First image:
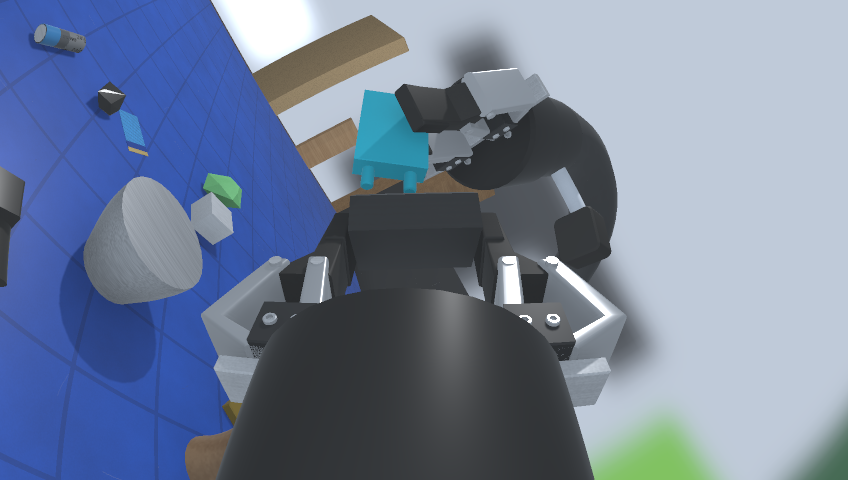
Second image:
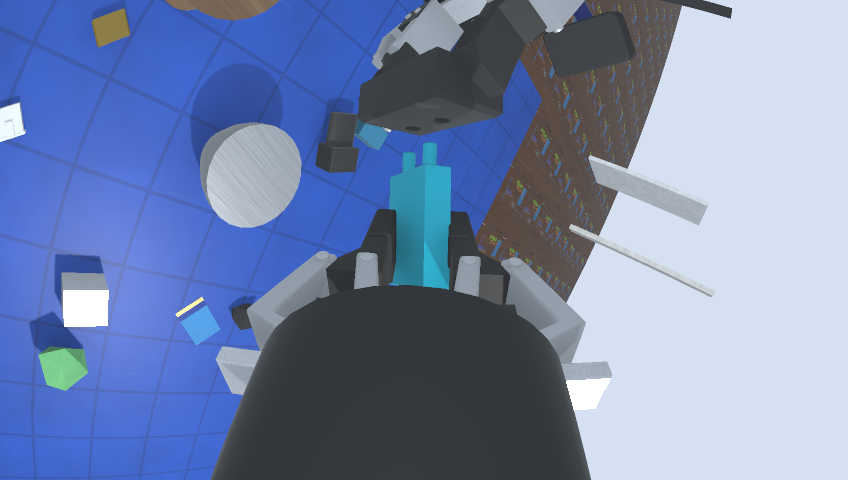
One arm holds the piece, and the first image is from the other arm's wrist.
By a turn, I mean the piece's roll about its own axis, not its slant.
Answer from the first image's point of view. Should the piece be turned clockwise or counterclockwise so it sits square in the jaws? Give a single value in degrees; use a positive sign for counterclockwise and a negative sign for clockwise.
-29
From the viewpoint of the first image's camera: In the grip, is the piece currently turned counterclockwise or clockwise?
Counterclockwise
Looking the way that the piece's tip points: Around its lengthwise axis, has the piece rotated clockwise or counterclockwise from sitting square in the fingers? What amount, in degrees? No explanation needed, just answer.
29 degrees clockwise
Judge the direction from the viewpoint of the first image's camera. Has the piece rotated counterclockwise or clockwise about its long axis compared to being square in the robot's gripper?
Counterclockwise
